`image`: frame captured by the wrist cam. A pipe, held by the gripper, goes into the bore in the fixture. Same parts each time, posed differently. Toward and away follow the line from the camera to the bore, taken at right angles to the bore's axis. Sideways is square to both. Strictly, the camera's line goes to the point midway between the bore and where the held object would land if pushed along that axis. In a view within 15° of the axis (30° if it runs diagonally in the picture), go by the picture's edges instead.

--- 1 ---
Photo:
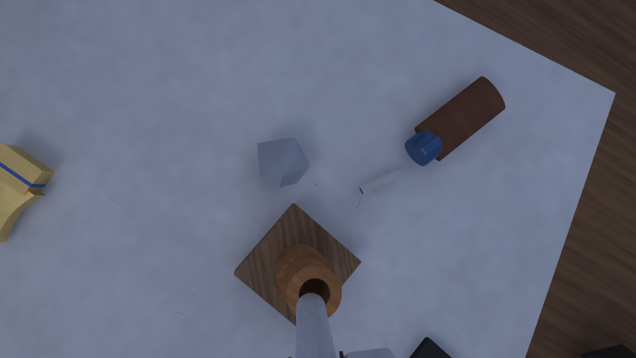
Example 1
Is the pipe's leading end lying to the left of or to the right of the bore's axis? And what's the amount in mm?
Left, 4 mm
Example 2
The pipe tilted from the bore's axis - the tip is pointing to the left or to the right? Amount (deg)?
Right, 5.8°
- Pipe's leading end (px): (310, 307)
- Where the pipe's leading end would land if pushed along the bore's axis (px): (307, 301)

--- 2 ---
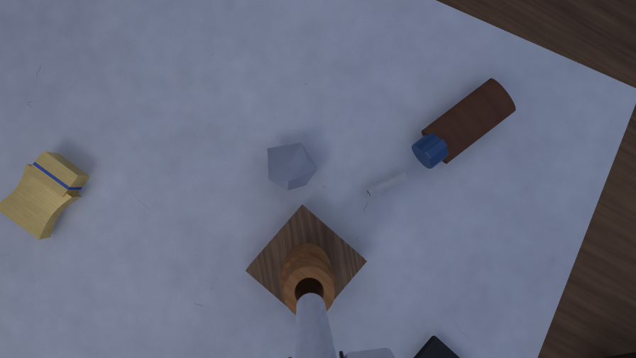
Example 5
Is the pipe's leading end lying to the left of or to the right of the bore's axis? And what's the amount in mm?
0 mm
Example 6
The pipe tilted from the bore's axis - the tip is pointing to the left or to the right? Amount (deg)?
0.0°
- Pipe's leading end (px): (310, 307)
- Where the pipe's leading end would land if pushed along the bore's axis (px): (309, 292)

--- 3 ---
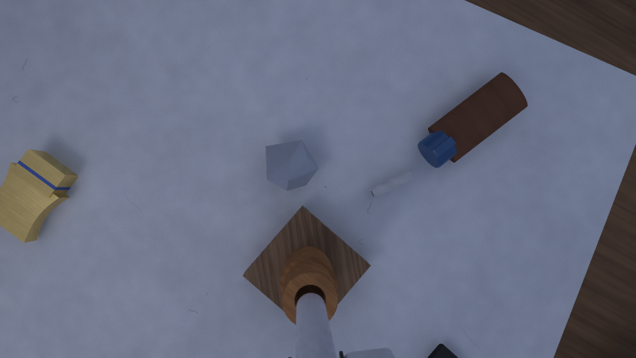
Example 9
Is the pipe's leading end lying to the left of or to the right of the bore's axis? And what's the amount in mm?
0 mm
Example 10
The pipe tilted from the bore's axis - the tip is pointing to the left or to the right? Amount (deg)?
0.0°
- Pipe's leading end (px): (310, 307)
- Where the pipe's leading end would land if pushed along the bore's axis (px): (310, 300)

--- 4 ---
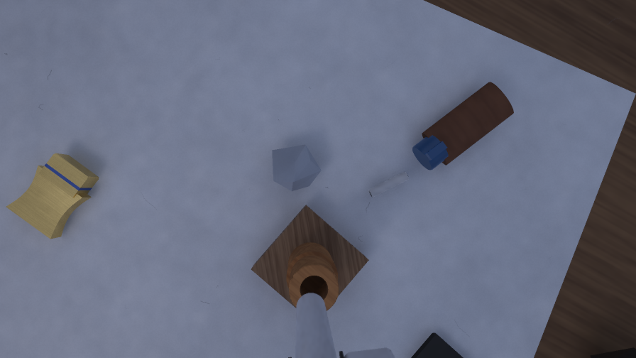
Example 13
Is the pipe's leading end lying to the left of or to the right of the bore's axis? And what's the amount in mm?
Left, 2 mm
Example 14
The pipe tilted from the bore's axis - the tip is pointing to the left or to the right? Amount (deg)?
0.0°
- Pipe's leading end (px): (310, 307)
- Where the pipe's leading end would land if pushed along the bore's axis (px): (308, 288)

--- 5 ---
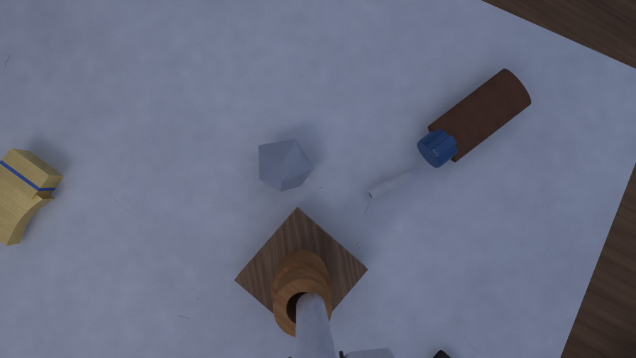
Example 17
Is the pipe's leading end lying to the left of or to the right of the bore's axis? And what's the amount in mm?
Right, 3 mm
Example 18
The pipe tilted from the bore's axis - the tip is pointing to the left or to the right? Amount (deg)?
0.0°
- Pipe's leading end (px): (310, 307)
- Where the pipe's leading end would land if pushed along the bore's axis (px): (310, 306)
